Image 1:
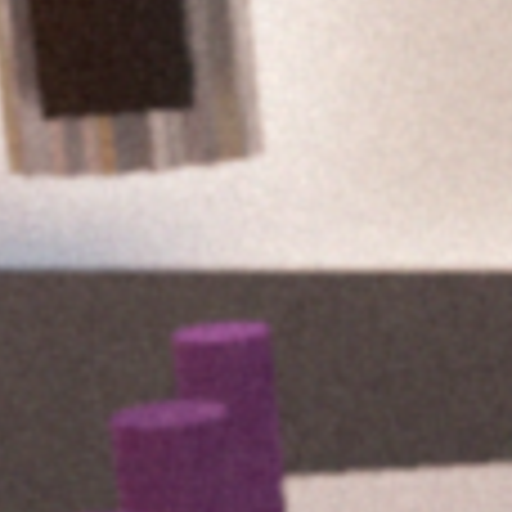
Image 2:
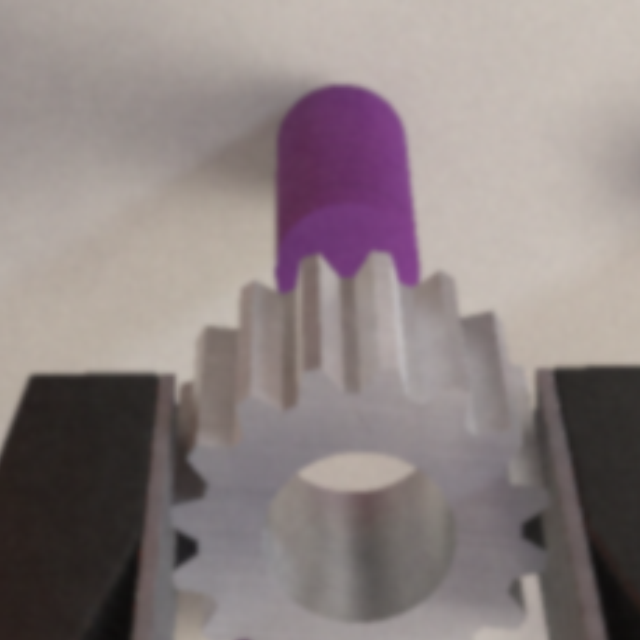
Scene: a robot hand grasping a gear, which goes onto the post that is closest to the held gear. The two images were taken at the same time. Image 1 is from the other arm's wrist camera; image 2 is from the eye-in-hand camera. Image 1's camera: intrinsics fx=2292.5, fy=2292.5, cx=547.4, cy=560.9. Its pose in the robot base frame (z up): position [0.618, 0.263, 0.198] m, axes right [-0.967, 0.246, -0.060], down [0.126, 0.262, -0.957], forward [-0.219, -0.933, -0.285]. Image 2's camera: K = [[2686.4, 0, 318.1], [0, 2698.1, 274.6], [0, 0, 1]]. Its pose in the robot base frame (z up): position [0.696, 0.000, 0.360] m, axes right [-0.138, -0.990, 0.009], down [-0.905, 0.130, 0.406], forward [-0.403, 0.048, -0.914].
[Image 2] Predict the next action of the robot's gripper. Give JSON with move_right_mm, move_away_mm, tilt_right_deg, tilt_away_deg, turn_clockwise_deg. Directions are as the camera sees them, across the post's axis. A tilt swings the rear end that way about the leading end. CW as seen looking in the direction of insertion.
{"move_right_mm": 0.0, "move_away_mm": 0.3, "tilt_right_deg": 0, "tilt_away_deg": 0, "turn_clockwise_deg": 0}
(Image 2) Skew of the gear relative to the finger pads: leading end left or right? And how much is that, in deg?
0°
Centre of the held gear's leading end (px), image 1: (138, 162)
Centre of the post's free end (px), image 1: (168, 414)
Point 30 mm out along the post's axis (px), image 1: (138, 143)
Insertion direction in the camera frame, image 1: [0.06, 0.96, 0.28]
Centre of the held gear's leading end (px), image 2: (353, 413)
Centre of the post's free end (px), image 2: (347, 271)
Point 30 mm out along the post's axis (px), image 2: (354, 427)
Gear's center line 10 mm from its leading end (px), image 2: (356, 473)
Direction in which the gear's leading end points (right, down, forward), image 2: [-0.01, -0.41, 0.91]
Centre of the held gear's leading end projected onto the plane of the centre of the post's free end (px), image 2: (347, 269)
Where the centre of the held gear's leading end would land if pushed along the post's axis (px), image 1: (165, 414)
